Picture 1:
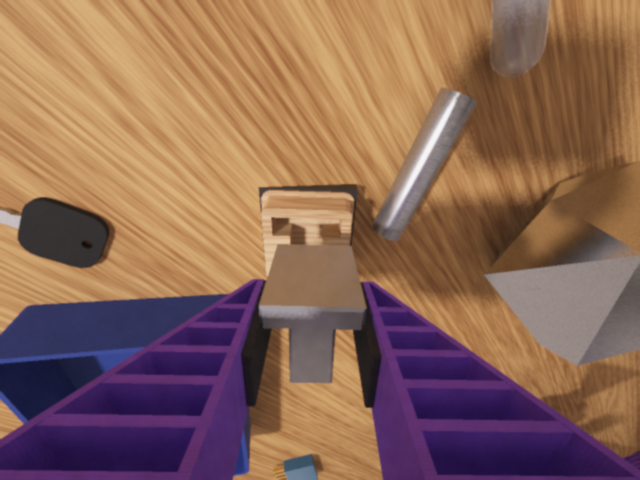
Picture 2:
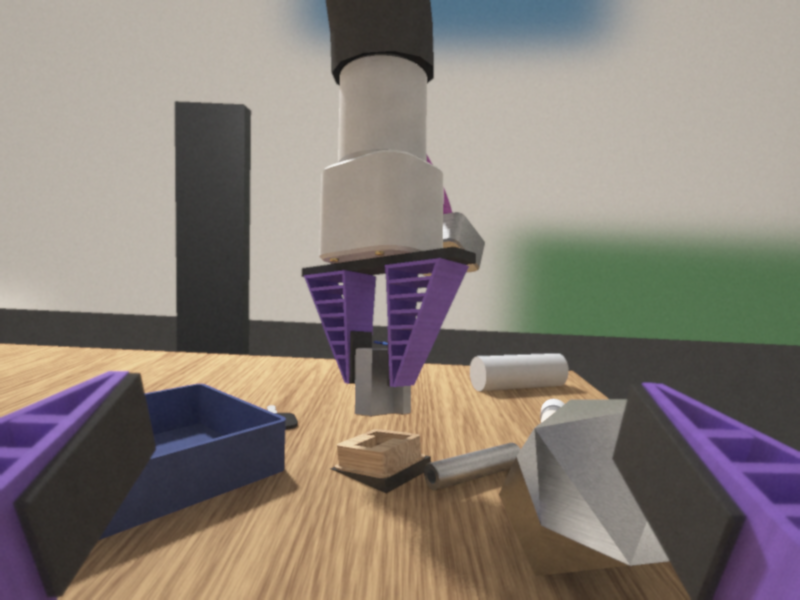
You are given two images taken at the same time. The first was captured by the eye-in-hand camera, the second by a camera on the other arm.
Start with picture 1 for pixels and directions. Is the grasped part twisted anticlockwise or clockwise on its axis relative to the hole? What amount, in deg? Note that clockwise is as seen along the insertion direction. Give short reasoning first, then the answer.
Across its leading end, its midline runs from x=280, y=274 to x=346, y=276
Matched to the hole, that would run from x=280, y=274 to x=346, y=276
So it's rolled about 0°
=> 0°
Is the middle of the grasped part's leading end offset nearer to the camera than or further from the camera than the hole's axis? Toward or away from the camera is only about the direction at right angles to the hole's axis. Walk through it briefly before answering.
Picture 1: leading end at x=313, y=275, hole at x=306, y=247
Picture 2: leading end at x=378, y=414, hole at x=378, y=439
Let g be the gap along the axis, d the offset away from picture 1's camera, and s the offset to the right in picture 1
s ≈ 3.5 mm
In picture 1 it looks 10.3 mm out along the axis: 0.57 g + 0.82 d - 0.02 s = 10.3
In picture 2 it looks 13.9 mm out along the axis: 0.96 g - 0.19 d - 0.19 s = 13.9
Solving: g = 15.5 mm, d = 1.8 mm
=> further
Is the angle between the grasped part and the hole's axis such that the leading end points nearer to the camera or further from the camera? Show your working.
If it were straight, the grasped part would be seen about 40° from end-on
It's seen about 31° from end-on
Its rear end leans 40 - 31 = 9° nearer to the camera, so its leading end points further from the camera
=> further
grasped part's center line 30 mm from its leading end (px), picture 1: x=312, y=331
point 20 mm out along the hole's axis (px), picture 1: x=303, y=279
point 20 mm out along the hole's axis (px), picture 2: x=375, y=404
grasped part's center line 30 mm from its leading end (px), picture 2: x=379, y=360
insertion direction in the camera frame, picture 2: [0.09, 1.00, 0.02]
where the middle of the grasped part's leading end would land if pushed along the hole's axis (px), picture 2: x=380, y=441
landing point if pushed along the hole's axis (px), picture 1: x=314, y=251
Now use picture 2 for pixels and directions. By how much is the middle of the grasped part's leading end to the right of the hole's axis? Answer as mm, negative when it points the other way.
1.2
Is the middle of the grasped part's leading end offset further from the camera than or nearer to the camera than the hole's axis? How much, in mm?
nearer, 3.9 mm
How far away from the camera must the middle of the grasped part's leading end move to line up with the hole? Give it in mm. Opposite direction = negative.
3.9
